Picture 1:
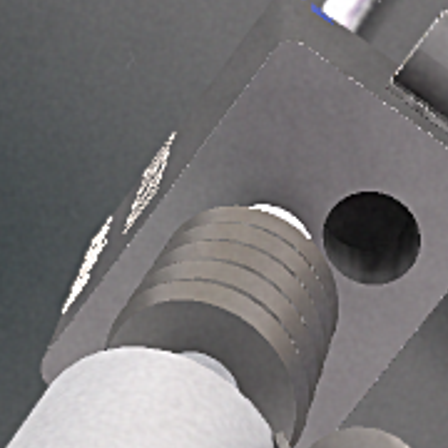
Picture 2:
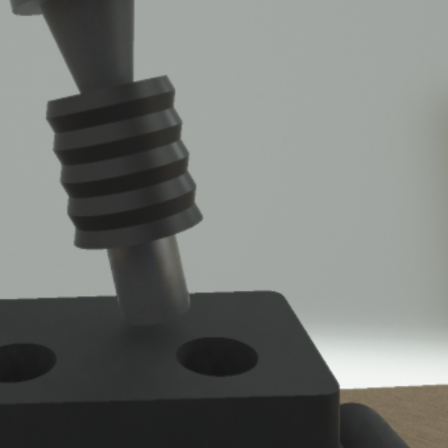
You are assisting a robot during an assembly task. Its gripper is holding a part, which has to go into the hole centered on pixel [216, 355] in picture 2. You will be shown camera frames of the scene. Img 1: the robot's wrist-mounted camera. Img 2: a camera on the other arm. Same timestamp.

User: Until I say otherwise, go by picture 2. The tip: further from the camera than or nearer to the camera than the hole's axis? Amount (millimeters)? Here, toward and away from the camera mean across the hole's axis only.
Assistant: further, 8.6 mm
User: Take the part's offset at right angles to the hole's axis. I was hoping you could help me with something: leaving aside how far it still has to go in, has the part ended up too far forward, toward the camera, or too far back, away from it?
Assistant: back
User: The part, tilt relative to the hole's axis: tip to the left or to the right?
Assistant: right
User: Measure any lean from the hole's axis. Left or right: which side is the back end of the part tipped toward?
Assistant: Left
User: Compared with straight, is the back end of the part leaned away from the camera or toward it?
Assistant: Away from the camera
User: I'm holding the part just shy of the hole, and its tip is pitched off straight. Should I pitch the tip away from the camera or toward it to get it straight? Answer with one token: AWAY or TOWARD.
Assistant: AWAY
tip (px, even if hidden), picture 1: (268, 247)
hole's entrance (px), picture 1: (371, 238)
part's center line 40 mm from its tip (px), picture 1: (184, 419)
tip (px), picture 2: (156, 312)
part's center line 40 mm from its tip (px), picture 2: (100, 57)
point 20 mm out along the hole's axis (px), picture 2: (213, 217)
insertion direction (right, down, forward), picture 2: [0.05, 0.99, 0.14]
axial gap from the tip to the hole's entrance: 2.6 mm
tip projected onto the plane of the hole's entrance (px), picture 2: (156, 327)
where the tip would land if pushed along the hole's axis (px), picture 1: (268, 240)
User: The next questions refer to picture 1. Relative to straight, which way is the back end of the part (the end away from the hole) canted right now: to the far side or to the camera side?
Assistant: Far side
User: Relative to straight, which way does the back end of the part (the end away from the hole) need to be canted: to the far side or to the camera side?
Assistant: Camera side
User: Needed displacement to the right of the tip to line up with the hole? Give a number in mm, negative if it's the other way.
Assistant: 12.1
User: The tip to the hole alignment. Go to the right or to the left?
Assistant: right
